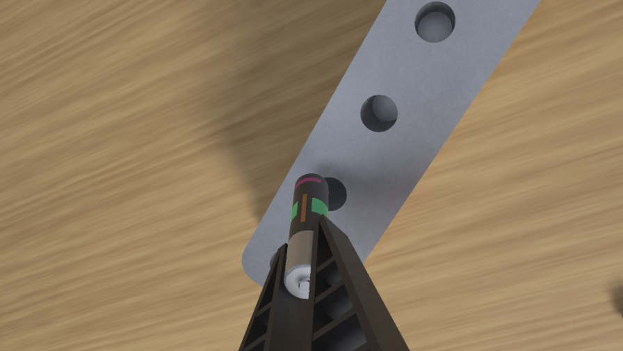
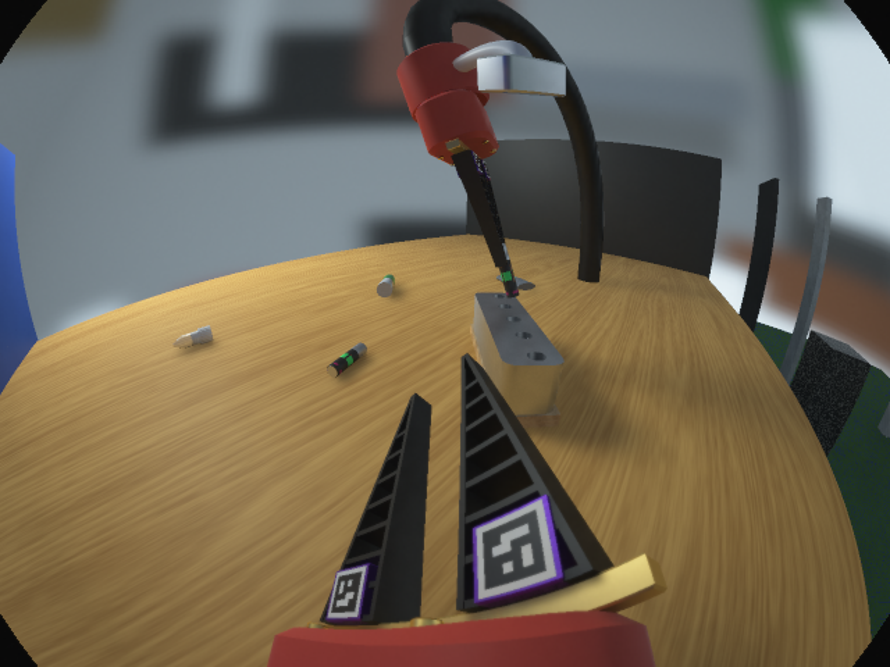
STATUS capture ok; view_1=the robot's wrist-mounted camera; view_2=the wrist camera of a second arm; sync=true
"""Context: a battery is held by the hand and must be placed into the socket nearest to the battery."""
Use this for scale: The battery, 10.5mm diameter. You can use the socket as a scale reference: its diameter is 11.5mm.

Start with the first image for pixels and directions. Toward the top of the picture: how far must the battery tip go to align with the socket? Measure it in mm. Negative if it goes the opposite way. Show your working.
Tip at x=311, y=187, socket at x=329, y=194
Gap along the axis ≈ 9.2 mm
Pushed straight in, it lands at x=318, y=180
Its miss has a component of 12.6 px toward the top of the picture
Scale that way ≈ 2.96 px/mm
Offset = 12.6 / 2.96 = 4.3 mm
So: -4.3

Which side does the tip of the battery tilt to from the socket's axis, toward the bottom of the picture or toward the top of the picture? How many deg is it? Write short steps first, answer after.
Tip at x=311, y=187
30 mm back along its center line: x=308, y=246
If it were straight, that would be at x=283, y=216
The difference has a component of 30.6 px toward the bottom of the picture
At about 3.74 px/mm, that's 30.6 / 3.74 = 8.2 mm
Its tail end leans asin(8.2 / 30) = 16° that way, so its tip points toward the top of the picture
So: up, 16 degrees

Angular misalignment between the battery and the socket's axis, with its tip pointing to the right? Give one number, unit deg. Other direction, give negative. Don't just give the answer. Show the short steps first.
Tip at x=311, y=187
30 mm back along its center line: x=308, y=246
If it were straight, that would be at x=283, y=216
The difference has a component of 23.0 px to the right
At about 3.8 px/mm, that's 23.0 / 3.8 = 6.1 mm
Its tail end leans asin(6.1 / 30) = 12° that way, so its tip points to the left
So: -12
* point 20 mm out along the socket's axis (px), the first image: x=315, y=211
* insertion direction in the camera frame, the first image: [0.24, -0.22, 0.95]
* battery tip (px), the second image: x=513, y=296
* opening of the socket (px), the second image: x=505, y=306
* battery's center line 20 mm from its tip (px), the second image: x=506, y=273
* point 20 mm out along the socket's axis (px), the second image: x=507, y=282
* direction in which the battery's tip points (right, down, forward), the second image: [0.30, 0.92, 0.26]
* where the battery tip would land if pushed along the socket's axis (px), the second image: x=512, y=307
